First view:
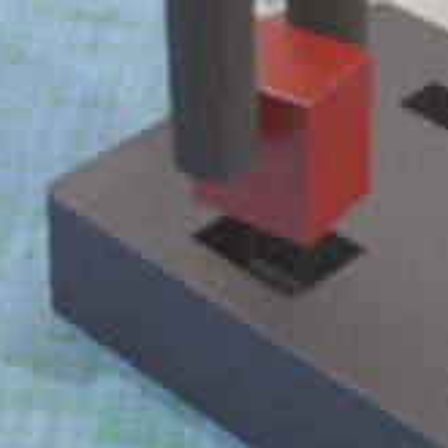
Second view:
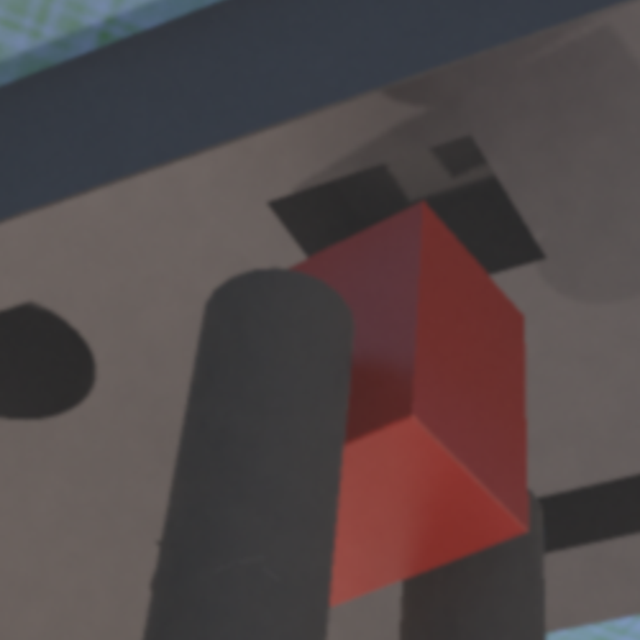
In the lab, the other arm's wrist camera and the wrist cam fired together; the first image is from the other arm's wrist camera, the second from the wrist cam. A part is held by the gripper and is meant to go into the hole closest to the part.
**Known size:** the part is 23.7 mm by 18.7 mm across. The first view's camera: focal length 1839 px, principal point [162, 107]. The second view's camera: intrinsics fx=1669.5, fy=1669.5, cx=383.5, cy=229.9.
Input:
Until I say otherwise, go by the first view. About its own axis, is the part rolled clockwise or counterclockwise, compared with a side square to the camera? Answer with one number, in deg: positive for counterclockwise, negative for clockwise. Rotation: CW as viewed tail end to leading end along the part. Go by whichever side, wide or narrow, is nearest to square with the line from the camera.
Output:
-35
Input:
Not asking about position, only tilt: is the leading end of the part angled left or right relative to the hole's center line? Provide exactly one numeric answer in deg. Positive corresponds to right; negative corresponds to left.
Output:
3
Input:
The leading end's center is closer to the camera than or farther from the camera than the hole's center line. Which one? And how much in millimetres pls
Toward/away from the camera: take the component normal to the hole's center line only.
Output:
2.1 mm closer
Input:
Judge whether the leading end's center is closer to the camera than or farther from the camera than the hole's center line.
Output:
closer
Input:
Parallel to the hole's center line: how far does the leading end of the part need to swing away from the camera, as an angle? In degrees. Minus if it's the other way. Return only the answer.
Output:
1
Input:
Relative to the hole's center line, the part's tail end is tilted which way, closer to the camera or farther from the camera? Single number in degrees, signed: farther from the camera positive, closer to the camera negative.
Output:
1
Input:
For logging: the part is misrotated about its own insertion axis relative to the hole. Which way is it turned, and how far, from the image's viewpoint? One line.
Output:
counterclockwise 8 degrees
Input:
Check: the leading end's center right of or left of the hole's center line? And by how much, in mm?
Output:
0.2 mm right
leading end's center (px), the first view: [281, 197]
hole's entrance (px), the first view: [277, 243]
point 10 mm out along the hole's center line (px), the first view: [280, 198]
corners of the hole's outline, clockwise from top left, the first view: [188, 236], [264, 190], [367, 250], [292, 301]
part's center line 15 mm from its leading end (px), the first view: [279, 123]
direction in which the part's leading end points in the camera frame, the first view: [0.05, 0.84, 0.54]
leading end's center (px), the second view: [379, 304]
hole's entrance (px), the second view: [407, 230]
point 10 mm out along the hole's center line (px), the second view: [400, 297]
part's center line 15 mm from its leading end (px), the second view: [371, 412]
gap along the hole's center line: 11.8 mm
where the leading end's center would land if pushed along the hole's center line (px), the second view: [389, 225]
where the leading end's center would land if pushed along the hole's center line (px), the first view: [278, 251]
